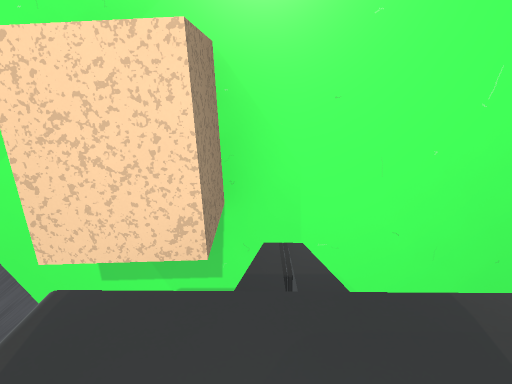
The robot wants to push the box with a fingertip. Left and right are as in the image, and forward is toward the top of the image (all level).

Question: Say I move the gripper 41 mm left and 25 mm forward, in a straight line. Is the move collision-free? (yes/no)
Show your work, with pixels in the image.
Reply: Path of the gripper's tip: [282, 249] to [185, 196]
Height above the table: 31 mm to 31 mm
After 16 mm, a finger hits the box at [207, 259].
Answer: no

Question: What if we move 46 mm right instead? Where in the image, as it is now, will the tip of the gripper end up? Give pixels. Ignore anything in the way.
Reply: [387, 250]

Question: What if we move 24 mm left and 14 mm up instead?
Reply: [226, 265]
